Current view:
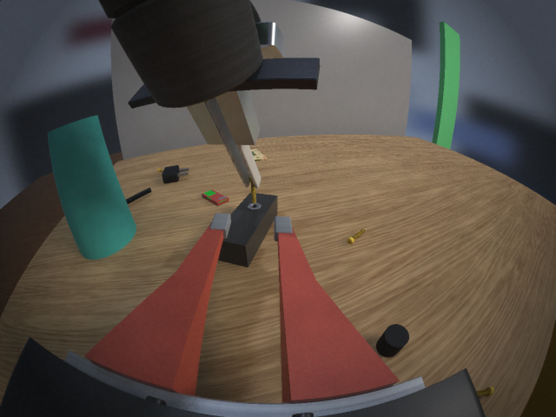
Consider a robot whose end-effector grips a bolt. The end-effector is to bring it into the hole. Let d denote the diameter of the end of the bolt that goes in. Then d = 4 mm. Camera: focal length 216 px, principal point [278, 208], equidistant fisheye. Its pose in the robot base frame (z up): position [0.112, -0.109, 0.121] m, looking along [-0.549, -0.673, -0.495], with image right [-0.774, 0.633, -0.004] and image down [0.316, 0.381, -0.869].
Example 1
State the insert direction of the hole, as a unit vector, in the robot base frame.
[0.00, 0.00, -1.00]
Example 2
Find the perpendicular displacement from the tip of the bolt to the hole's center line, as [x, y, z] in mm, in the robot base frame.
[-0.1, -0.1, 0.0]
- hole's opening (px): [254, 205]
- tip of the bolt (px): [254, 202]
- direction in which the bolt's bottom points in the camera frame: [0.00, 0.87, 0.50]
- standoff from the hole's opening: 3.7 mm
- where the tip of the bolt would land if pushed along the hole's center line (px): [254, 205]
